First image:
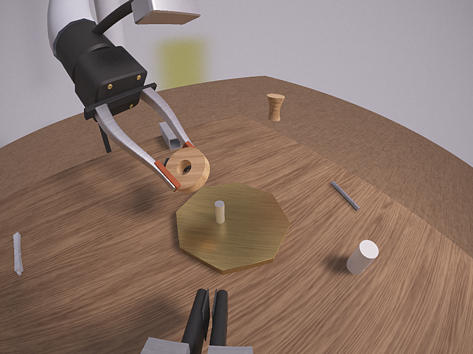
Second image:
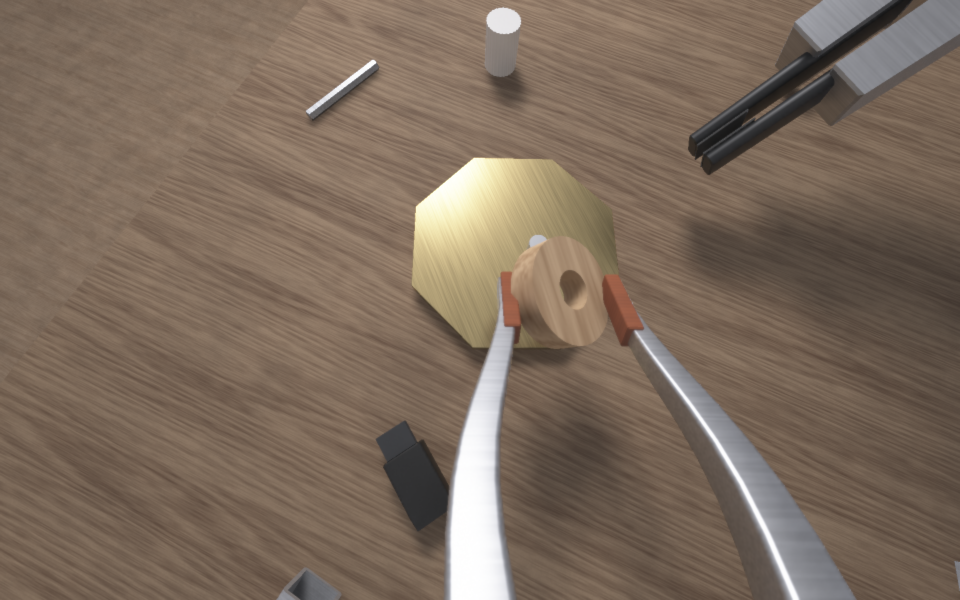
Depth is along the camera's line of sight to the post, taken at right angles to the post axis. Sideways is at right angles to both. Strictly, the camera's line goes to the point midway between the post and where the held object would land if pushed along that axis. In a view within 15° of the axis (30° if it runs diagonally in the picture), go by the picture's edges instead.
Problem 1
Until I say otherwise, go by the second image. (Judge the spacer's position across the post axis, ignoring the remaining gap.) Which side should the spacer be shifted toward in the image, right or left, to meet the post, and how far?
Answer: Left, 15.2 mm

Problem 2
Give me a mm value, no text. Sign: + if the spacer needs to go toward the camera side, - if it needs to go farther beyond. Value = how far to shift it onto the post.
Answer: -28.2

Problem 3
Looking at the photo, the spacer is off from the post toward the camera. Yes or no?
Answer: Yes

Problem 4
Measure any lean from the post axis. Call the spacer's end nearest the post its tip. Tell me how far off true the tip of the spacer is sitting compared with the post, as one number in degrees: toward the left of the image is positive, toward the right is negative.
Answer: 29°

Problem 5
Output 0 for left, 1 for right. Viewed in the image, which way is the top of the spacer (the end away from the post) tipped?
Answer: 1
